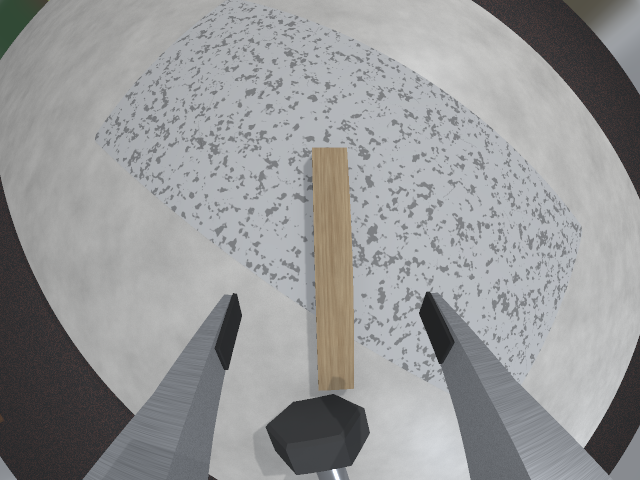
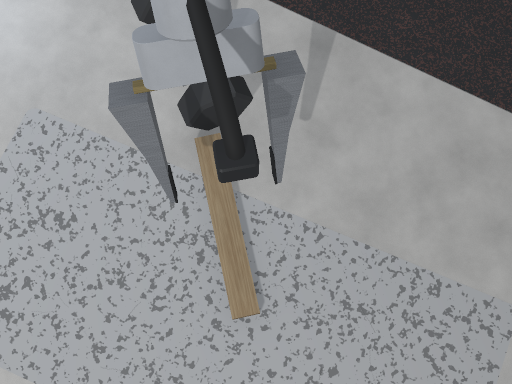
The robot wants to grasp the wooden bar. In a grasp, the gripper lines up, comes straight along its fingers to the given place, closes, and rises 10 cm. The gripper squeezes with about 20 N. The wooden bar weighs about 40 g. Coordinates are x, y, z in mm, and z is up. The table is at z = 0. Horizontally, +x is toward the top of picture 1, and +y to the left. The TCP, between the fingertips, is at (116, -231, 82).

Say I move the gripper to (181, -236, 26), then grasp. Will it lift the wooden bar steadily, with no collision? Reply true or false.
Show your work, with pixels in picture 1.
Open fingertips: (270, 199) and (395, 201)
Their height above the table: 26 mm
Way in: clear.
Between the pads: nothing. They close 11 mm short of it.
Answer: false
